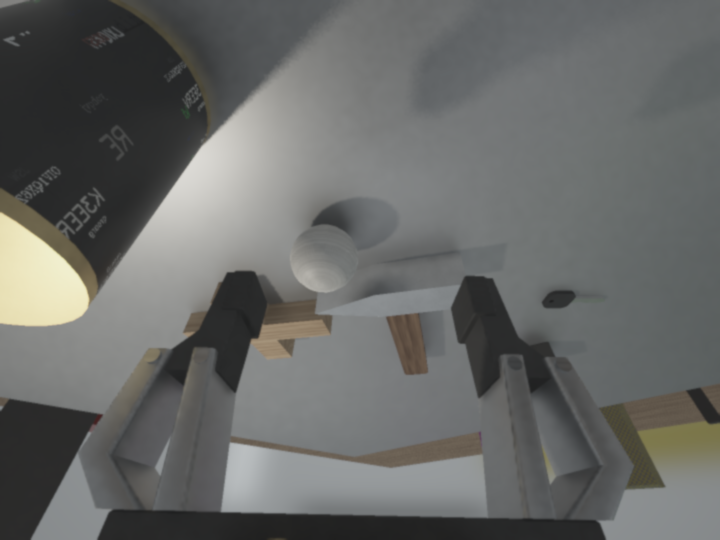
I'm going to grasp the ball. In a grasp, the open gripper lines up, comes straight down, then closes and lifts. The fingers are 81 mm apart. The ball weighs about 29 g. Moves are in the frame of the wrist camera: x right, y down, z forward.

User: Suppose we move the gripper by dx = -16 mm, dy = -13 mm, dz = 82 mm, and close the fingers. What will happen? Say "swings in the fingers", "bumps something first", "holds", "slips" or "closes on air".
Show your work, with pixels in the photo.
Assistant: Open fingertips: [277, 262] and [395, 265]
Their height above the table: 24 mm
Way in: clear.
The fingers overlap it by 21 mm from their tips.
Width at the pads: 45 mm
Once gripped, the pads press on it about 10° from head-on.
Weight: about 29 g
Center of mass: [324, 258], 4 mm horizontally from the middle of where it's gripped
The pads can hold that.
Answer: holds

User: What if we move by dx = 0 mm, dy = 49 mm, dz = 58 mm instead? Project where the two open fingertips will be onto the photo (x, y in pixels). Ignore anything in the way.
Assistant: [292, 362] and [426, 365]
